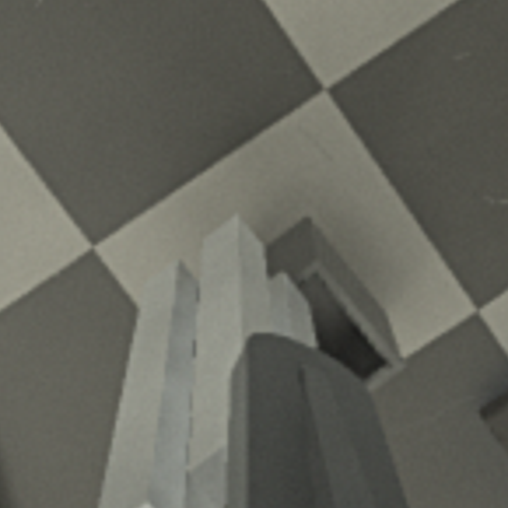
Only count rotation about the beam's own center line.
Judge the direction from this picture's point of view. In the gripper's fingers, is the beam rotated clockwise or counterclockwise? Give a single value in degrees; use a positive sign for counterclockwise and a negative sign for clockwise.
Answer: -27
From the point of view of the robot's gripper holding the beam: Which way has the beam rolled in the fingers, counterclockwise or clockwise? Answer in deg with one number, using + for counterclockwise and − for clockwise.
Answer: -27
